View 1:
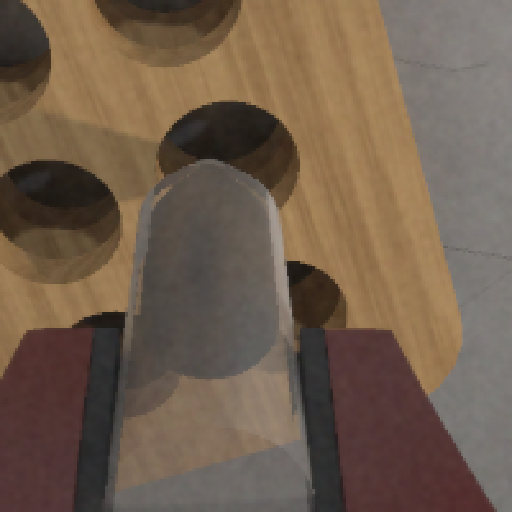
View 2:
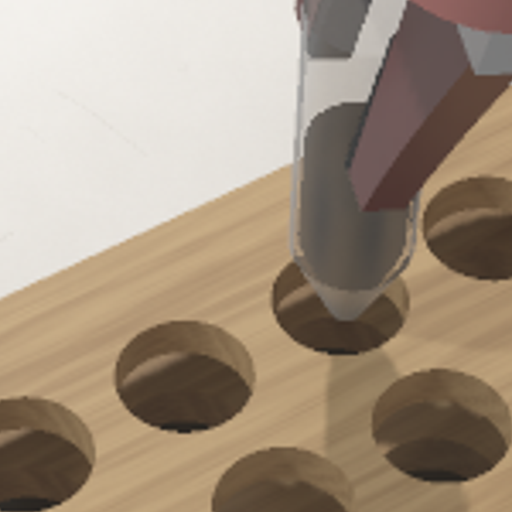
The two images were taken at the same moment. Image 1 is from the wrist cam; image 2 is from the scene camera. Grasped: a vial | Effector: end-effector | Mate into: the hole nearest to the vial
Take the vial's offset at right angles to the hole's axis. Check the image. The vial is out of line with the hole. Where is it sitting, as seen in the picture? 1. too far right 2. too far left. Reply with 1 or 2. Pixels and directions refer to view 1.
2
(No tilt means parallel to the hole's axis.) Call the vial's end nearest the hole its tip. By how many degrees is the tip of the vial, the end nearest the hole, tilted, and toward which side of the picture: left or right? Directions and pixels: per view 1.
2° to the right
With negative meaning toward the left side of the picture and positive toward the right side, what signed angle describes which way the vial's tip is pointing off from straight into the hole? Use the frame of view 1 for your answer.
+2°
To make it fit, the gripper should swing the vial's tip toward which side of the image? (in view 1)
Left
